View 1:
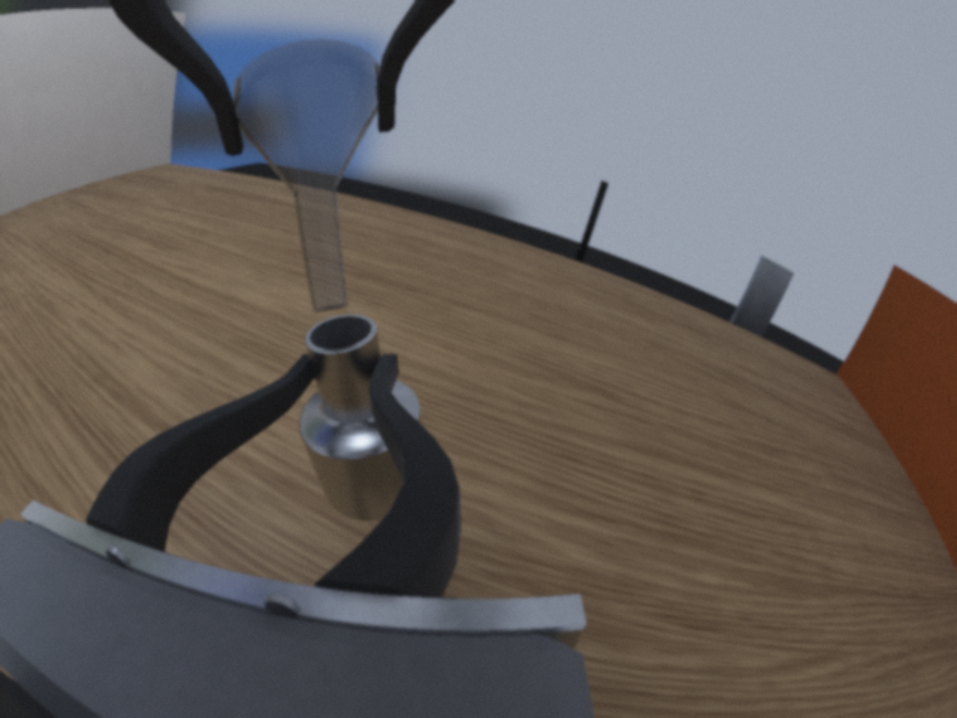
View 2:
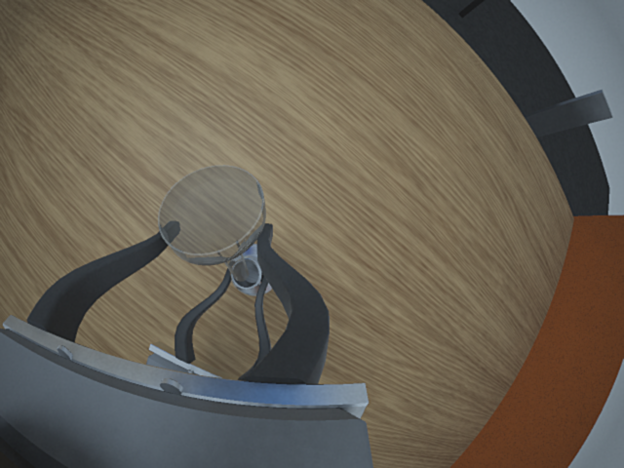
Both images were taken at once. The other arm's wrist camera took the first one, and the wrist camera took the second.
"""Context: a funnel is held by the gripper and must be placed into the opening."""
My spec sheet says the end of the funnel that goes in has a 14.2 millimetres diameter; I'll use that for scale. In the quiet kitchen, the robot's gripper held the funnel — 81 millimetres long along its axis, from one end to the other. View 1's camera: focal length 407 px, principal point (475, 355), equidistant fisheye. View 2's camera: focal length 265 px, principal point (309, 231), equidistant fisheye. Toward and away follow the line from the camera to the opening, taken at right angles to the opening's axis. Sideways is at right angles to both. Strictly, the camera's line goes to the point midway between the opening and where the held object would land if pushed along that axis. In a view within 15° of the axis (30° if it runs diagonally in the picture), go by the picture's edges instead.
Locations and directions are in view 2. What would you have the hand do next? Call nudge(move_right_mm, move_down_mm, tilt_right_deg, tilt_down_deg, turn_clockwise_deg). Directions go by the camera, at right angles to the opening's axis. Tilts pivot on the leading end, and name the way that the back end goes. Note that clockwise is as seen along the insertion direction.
nudge(1.6, 0.8, 0, 29, 0)
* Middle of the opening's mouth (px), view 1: (340, 331)
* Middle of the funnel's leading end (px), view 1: (331, 309)
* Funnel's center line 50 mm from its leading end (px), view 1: (312, 161)
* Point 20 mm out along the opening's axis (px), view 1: (329, 274)
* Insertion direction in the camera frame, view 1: [0.00, 0.83, 0.56]
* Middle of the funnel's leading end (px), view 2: (241, 274)
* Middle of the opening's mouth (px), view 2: (245, 274)
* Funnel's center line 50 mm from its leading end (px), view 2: (224, 238)
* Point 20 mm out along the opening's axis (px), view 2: (239, 277)
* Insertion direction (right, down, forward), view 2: [-0.04, 0.06, 1.00]
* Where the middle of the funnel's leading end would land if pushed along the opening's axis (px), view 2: (243, 273)
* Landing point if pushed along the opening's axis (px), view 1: (335, 331)
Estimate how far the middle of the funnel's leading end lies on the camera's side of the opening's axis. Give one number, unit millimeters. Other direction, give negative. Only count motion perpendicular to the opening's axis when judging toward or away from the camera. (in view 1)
-0.9
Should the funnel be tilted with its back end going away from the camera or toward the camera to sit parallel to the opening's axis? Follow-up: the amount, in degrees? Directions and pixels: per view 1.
Toward, 29 degrees
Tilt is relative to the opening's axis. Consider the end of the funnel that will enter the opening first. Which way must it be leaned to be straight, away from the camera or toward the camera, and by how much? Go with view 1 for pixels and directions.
Away from the camera, 29°
